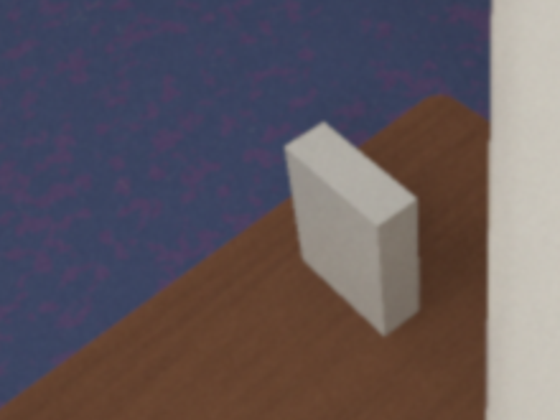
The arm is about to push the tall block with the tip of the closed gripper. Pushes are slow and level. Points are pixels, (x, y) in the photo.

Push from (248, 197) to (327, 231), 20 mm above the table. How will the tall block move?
It slides along with almost no turn.
